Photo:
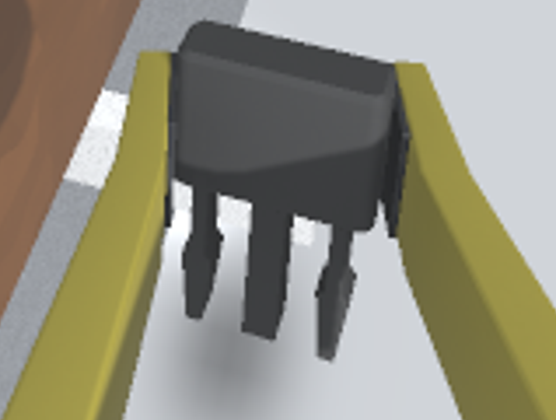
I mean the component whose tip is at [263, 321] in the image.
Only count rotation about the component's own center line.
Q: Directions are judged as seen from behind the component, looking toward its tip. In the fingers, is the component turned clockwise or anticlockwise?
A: Clockwise

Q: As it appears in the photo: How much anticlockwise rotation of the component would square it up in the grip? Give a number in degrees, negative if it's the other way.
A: +18

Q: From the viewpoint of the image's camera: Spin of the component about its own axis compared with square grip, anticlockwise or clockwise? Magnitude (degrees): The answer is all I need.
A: 18° clockwise
